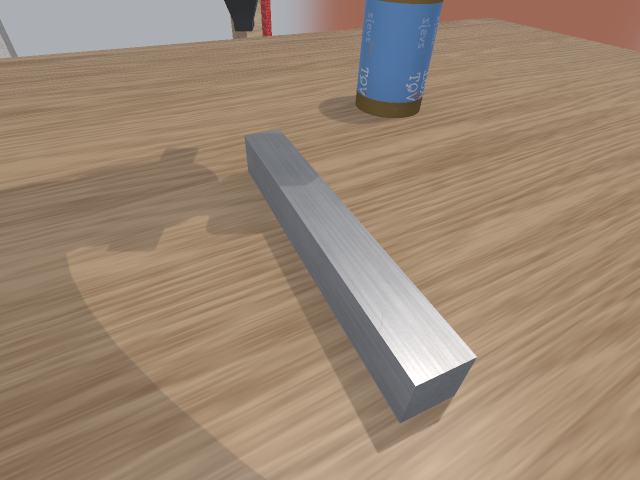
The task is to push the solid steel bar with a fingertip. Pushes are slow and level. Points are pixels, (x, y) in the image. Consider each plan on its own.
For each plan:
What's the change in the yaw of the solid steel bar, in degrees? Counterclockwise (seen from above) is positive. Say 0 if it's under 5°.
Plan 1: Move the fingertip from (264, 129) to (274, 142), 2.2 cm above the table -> 0
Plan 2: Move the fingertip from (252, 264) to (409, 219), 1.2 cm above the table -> 38
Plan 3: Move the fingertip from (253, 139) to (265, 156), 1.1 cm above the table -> 0
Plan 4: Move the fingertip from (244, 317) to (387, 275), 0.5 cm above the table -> 27
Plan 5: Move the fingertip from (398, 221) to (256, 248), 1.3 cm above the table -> -22
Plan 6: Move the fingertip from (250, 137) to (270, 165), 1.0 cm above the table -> 0
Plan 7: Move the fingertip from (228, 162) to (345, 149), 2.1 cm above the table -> -33
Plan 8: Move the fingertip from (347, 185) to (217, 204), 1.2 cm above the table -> 36
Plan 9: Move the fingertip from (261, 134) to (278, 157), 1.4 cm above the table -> 0
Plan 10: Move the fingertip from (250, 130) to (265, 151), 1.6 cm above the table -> 0
